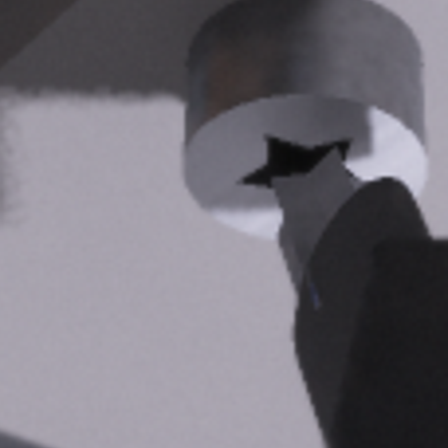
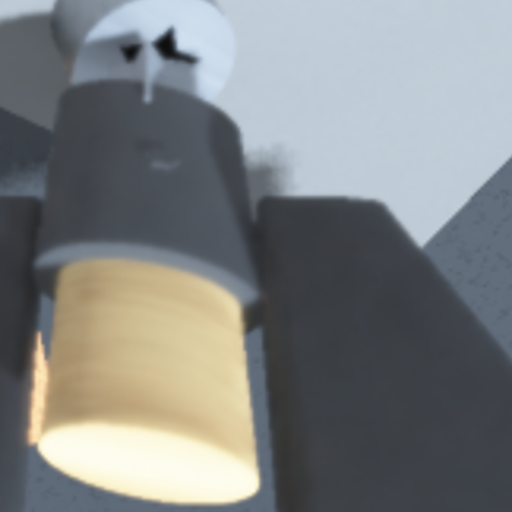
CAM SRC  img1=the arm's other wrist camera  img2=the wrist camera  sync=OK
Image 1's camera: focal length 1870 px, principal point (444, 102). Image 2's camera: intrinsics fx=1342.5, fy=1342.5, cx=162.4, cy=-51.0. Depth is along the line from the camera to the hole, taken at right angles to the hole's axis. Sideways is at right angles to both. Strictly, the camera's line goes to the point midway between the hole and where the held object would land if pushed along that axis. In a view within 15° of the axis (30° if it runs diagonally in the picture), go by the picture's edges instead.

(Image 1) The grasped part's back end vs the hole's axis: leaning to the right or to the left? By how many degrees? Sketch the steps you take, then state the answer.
Tip at (321, 196)
10 mm back along its center line: (370, 323)
If it were straight, that would be at (321, 365)
The difference has a component of 48.1 px to the right
At about 21.21 px/mm, that's 48.1 / 21.21 = 2.3 mm
Its back end leans asin(2.3 / 10) = 13° that way, so its tip points to the left
=> 13 degrees right
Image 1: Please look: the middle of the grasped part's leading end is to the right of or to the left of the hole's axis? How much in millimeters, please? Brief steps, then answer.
Tip at (321, 196), hole at (305, 171)
Gap along the axis ≈ 2.4 mm
Pushed straight in, it lands at (321, 158)
Its miss has a component of 16.4 px to the right
Scale that way ≈ 19.28 px/mm
Offset = 16.4 / 19.28 = 0.9 mm
=> 0.9 mm right
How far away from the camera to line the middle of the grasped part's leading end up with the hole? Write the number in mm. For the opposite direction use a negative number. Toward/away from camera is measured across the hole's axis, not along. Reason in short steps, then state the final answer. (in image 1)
Image 1: tip at (321, 196), hole at (305, 171)
Image 2: tip at (150, 77), hole at (155, 65)
Let g be the gap along the axis, d the offset away from image 1's camera, and s the offset to the right in image 1
s ≈ 0.8 mm
In image 1 it looks 1.2 mm out along the axis: 0.8 g + 0.6 d = 1.2
In image 2 it looks -0.7 mm across the axis (right is positive): 0.93 d + 0.36 s = -0.7
Solving: g = 2.3 mm, d = -1.1 mm
=> 1.1
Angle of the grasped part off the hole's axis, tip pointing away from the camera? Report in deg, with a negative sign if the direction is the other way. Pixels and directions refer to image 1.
16
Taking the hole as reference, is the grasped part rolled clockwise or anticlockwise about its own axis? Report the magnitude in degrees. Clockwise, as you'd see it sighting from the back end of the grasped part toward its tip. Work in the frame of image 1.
24 degrees anticlockwise
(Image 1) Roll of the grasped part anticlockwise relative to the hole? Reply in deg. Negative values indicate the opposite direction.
24
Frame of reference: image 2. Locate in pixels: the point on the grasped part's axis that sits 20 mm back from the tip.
(149, 216)
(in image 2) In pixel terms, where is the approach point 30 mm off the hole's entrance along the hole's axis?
(303, 368)
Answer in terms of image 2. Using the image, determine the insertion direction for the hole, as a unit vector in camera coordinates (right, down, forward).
[-0.29, -0.51, 0.81]
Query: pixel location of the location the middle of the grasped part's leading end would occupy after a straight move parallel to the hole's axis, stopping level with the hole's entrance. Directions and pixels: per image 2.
(141, 58)
